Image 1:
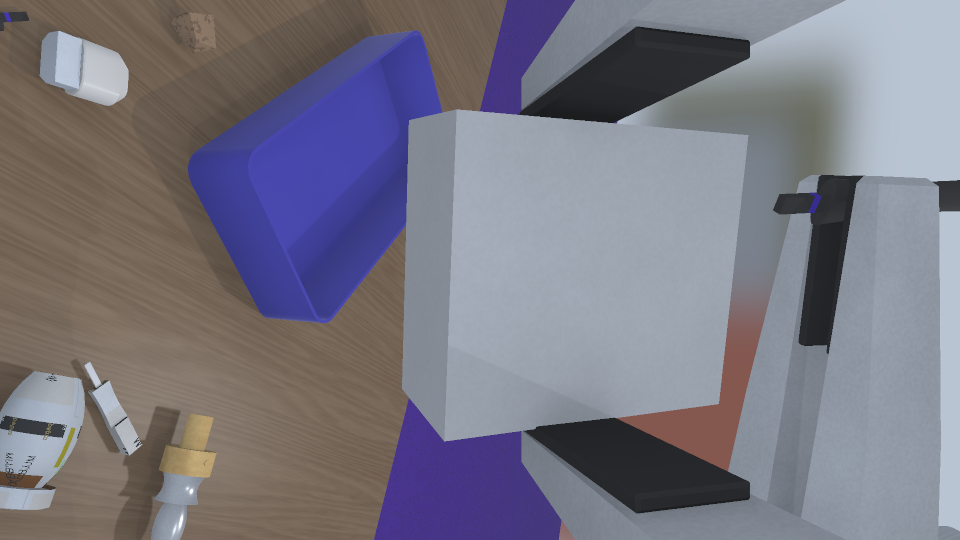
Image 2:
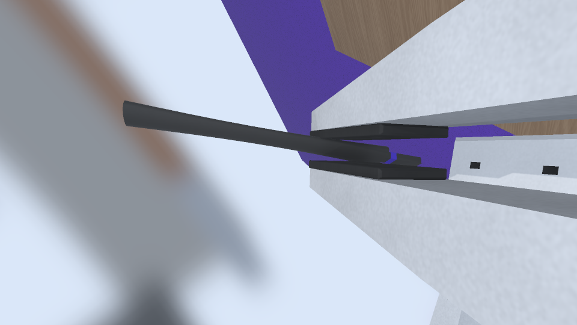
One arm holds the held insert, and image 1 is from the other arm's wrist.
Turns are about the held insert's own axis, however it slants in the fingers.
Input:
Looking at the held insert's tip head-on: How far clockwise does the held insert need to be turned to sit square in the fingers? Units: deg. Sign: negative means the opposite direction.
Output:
-22.3
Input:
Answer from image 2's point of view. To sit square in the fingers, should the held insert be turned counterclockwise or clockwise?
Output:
Clockwise
